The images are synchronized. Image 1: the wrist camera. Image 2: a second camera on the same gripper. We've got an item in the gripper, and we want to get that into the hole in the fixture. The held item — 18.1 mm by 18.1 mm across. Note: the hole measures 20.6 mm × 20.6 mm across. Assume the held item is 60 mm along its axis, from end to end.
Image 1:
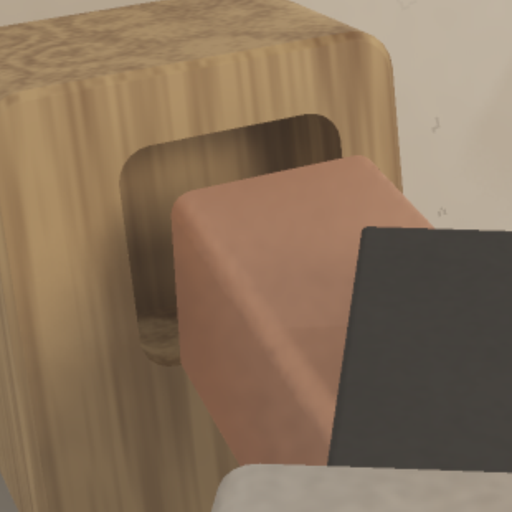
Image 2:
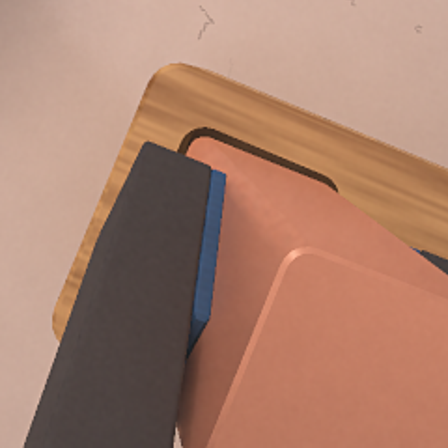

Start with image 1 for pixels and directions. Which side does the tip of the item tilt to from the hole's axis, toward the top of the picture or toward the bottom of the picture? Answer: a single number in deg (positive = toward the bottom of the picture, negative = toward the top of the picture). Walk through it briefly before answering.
Tip at (276, 263)
10 mm back along its center line: (321, 324)
If it were straight, that would be at (320, 301)
The difference has a component of 23.9 px toward the bottom of the picture
At about 11.74 px/mm, that's 23.9 / 11.74 = 2.0 mm
Its tail end leans asin(2.0 / 10) = 12° that way, so its tip points toward the top of the picture
=> -12

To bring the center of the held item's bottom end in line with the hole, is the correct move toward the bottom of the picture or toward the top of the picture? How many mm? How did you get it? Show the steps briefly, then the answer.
Tip at (276, 263), hole at (242, 239)
Gap along the axis ≈ 6.7 mm
Pushed straight in, it lands at (249, 240)
Its miss has a component of 1.8 px toward the bottom of the picture
Scale that way ≈ 10.65 px/mm
Offset = 1.8 / 10.65 = 0.2 mm
=> 0.2 mm up

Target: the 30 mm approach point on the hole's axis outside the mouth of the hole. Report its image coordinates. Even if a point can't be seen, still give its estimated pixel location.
(381, 360)

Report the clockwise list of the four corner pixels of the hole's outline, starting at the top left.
(114, 152), (337, 107), (357, 318), (144, 374)

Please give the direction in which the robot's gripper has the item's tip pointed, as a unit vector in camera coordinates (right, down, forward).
[-0.44, -0.40, 0.81]

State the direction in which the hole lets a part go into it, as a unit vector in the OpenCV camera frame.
[-0.43, -0.21, 0.88]

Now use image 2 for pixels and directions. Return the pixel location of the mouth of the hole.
(236, 231)

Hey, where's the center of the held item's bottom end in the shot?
(237, 233)

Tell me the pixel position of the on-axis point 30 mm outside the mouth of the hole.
(220, 268)

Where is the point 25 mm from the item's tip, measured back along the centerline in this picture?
(274, 286)

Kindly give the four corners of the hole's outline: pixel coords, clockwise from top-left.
(190, 119), (347, 184), (282, 345), (124, 278)

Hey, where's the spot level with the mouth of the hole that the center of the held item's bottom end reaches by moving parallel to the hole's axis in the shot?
(240, 226)
